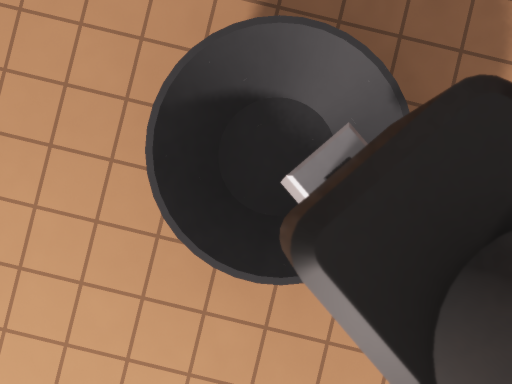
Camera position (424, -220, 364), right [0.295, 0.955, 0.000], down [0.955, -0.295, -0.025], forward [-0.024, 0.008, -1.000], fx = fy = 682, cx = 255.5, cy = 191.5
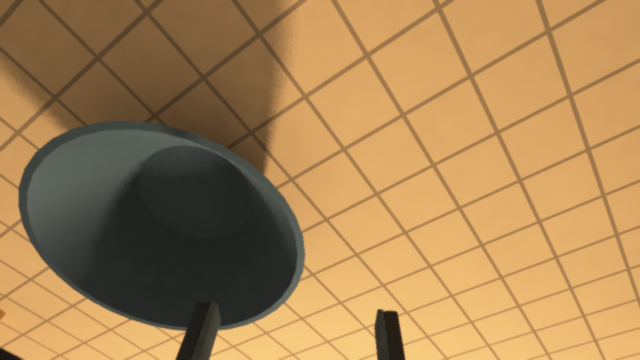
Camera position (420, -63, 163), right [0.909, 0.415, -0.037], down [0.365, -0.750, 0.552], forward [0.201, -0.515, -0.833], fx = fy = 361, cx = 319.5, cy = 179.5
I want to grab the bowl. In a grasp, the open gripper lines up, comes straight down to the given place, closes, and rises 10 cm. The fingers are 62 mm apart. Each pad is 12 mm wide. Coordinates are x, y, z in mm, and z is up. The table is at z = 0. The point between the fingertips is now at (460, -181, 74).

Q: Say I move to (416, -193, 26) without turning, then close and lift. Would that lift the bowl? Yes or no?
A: No

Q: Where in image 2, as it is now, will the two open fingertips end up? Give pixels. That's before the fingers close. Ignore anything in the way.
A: (153, 218) and (276, 223)

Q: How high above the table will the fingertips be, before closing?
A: 26 mm

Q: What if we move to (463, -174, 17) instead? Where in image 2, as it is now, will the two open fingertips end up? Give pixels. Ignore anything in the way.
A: (258, 212) and (377, 217)

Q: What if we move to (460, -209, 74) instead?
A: (201, 348) and (342, 354)

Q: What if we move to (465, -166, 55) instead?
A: (252, 257) and (399, 263)

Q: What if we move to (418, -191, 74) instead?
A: (108, 294) and (267, 301)

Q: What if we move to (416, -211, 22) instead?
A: (151, 237) and (266, 241)

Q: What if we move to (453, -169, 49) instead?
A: (226, 242) and (369, 248)

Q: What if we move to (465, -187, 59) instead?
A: (236, 295) and (377, 301)
